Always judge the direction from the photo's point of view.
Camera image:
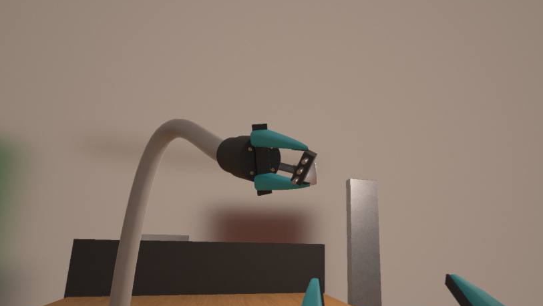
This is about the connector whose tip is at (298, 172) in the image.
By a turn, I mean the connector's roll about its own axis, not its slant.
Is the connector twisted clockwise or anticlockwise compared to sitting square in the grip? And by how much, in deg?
clockwise, 29 degrees
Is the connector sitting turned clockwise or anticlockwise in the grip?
clockwise
